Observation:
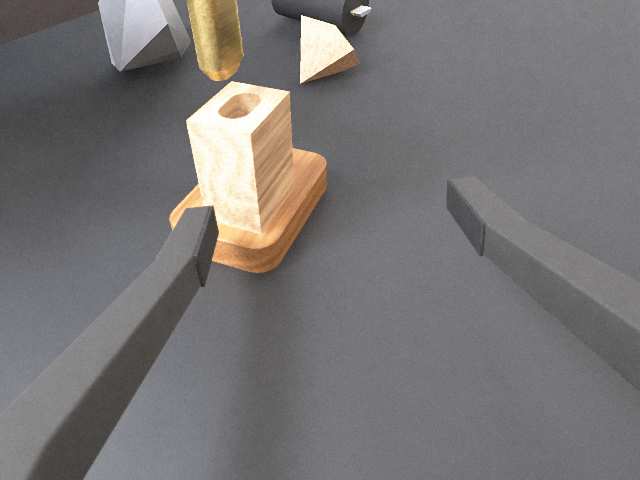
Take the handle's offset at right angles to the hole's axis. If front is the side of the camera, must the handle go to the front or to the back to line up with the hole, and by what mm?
To the front, 2.3 mm.

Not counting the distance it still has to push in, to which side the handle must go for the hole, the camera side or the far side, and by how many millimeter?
To the camera side, 2.3 mm.

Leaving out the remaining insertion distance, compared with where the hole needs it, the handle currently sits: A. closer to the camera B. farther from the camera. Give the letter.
B

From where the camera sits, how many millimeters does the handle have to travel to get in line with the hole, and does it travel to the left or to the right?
3.5 mm, to the right

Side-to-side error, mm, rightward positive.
-3.5 mm
